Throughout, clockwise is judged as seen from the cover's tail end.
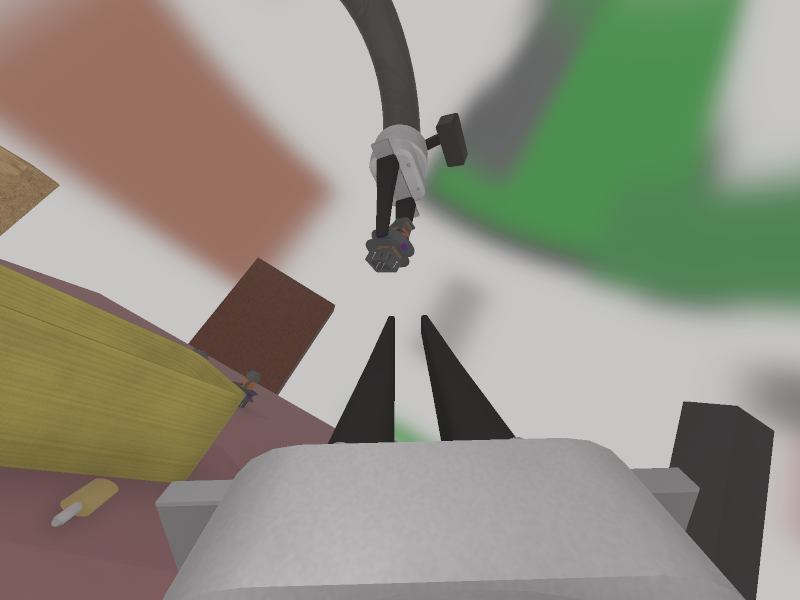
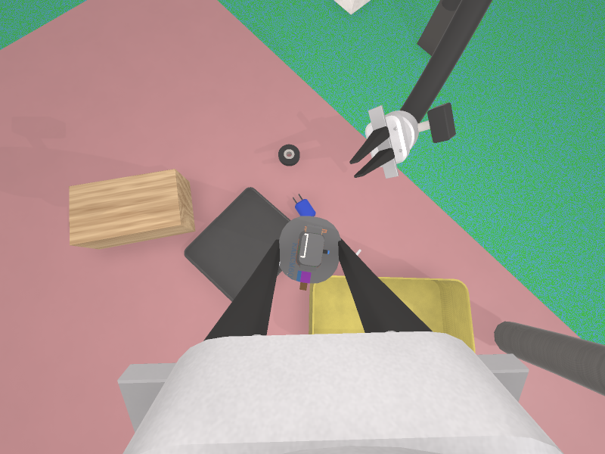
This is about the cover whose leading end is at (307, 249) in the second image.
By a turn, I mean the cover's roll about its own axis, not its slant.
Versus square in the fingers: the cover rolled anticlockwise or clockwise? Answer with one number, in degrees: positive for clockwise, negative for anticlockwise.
10
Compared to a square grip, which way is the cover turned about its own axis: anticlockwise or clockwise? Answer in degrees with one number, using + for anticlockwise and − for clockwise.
-10
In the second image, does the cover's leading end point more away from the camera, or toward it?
Away
